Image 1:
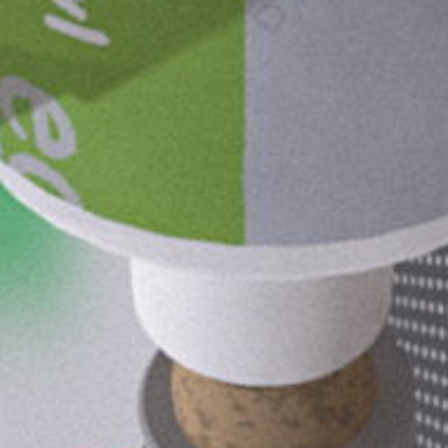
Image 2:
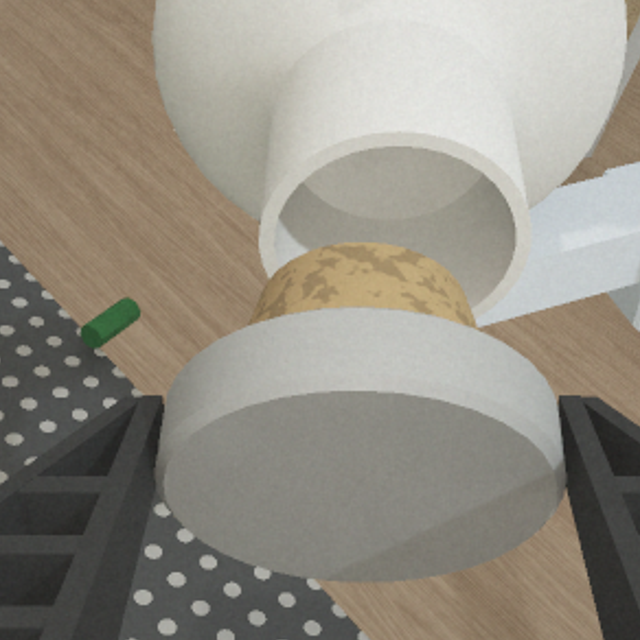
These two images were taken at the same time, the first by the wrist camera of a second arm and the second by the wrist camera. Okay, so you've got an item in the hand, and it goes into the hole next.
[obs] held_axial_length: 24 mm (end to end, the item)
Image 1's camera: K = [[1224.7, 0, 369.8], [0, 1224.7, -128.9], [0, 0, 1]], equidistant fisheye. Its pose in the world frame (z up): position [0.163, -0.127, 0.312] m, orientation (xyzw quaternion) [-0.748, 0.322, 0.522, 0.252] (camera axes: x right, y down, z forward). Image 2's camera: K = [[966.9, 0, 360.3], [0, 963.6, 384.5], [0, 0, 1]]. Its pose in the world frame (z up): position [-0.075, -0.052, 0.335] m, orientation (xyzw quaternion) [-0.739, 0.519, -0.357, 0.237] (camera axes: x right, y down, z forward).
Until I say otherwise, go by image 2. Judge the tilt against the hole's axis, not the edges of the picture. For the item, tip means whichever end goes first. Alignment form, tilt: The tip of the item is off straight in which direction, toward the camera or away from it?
The tip is off straight by 6° toward the camera.

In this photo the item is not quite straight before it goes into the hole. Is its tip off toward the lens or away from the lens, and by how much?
Toward the lens, 6°

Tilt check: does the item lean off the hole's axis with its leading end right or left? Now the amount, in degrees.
Right, 1°

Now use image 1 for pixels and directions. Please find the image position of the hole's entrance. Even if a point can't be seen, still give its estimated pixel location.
(262, 286)

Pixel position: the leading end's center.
(264, 323)

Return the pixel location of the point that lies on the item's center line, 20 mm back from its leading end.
(277, 409)

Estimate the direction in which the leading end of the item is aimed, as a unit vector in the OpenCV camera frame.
[-0.04, -0.88, -0.47]

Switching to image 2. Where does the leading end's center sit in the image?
(363, 314)

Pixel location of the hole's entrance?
(394, 247)

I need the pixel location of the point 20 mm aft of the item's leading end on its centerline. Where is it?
(360, 465)

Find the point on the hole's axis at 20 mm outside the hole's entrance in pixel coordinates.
(399, 369)

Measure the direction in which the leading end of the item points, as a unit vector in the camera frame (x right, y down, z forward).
[0.02, -0.81, 0.58]

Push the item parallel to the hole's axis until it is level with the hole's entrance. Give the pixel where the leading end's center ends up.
(363, 247)

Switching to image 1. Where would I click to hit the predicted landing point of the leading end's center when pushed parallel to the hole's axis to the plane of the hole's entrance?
(265, 265)
